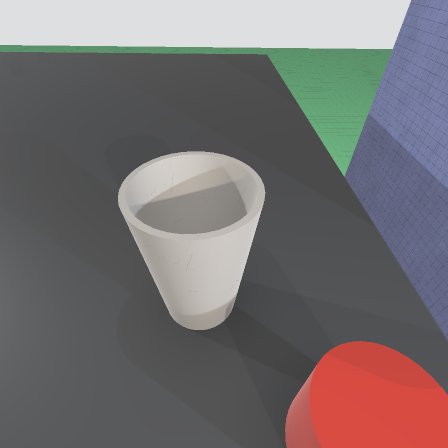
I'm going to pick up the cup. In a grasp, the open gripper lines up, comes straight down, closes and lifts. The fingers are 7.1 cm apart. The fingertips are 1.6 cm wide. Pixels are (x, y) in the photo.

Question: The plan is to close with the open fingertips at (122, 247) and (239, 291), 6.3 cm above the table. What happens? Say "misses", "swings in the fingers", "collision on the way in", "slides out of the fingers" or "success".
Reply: success
